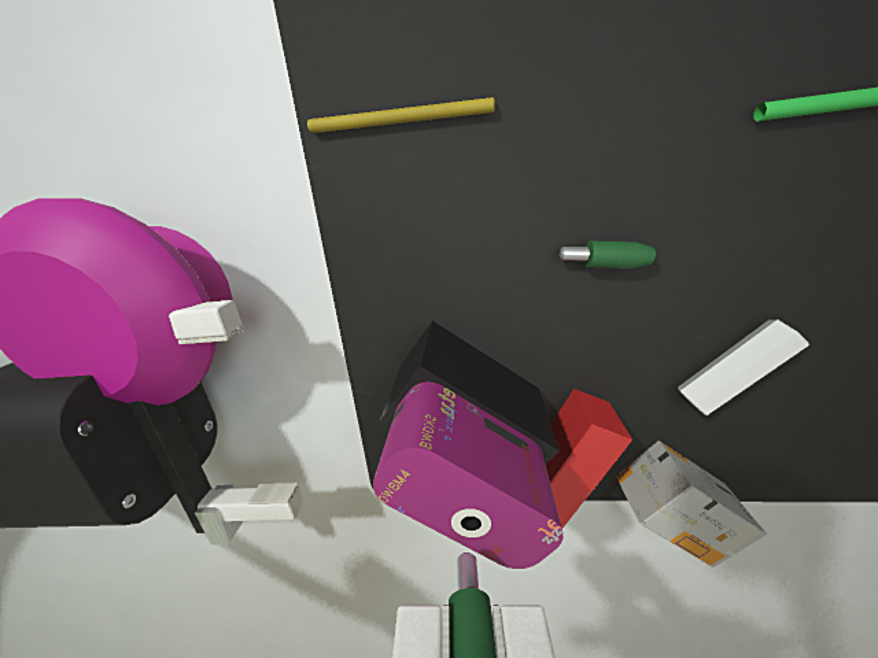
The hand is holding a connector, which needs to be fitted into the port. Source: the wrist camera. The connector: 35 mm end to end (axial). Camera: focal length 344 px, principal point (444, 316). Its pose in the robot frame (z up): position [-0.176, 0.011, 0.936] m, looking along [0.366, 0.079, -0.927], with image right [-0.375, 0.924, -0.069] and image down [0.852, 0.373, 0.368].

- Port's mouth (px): (471, 523)
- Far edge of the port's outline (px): (471, 530)
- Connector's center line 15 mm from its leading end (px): (470, 620)
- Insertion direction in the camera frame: [0.07, -0.37, 0.93]
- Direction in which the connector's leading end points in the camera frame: [0.00, -0.37, 0.93]
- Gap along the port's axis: 6.3 mm
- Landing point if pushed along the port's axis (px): (466, 535)
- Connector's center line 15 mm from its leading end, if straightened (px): (465, 620)
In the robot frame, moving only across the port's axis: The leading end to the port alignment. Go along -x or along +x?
-x
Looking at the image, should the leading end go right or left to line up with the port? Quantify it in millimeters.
1.3 mm right
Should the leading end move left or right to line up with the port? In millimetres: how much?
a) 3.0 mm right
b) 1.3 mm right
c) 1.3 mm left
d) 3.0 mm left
b
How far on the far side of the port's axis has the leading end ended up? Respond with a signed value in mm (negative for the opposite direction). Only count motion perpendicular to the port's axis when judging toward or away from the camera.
5.1
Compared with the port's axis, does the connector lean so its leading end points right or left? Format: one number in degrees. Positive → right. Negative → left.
-4
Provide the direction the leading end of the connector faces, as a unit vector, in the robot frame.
[0.03, -0.07, -1.00]
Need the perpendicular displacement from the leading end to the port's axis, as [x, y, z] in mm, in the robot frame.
[-5.2, -0.9, 0.0]
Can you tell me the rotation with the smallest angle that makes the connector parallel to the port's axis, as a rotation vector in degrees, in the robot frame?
[4, 2, 0]
